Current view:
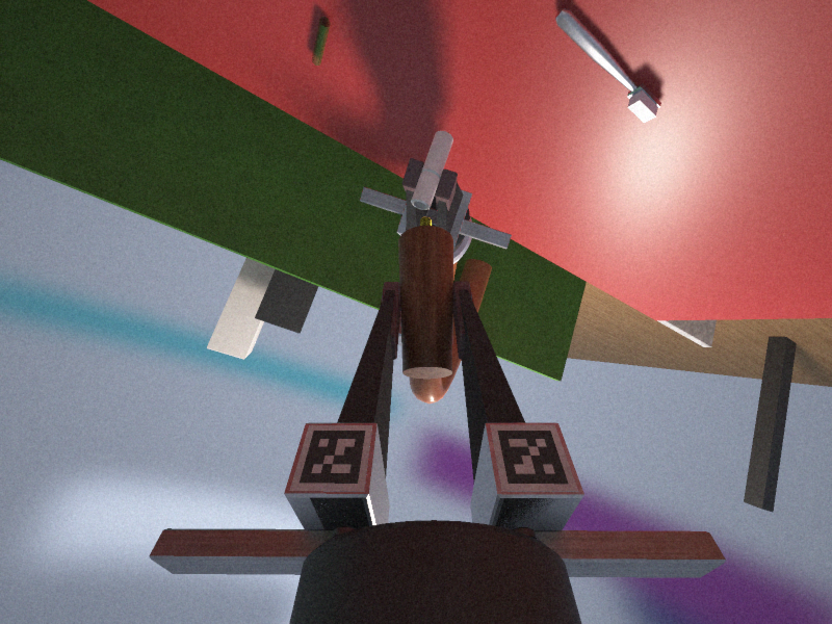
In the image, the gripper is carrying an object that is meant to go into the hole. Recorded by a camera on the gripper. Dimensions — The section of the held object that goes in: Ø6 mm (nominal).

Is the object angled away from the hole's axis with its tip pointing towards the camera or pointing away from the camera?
Away
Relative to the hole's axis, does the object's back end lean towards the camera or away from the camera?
Towards
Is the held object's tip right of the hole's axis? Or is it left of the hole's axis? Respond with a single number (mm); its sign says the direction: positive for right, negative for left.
5.1
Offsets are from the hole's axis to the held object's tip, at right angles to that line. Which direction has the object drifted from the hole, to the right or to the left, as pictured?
It has drifted to the right.
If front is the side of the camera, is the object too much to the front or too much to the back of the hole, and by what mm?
Too much to the back, 11.9 mm.
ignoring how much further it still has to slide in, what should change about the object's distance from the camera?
make it closer
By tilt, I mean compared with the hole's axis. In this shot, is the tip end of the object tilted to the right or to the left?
It's tilted to the left.
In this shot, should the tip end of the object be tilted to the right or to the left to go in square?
It should be tilted to the right.
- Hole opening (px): (420, 205)
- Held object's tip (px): (425, 220)
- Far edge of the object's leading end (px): (424, 223)
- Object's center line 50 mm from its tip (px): (426, 307)
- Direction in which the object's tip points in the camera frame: [0.00, -0.92, 0.40]
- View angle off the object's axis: 51°
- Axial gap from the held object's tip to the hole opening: 1.3 mm
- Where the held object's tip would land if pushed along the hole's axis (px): (426, 218)
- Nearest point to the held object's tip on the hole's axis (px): (419, 207)
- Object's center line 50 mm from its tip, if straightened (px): (393, 310)
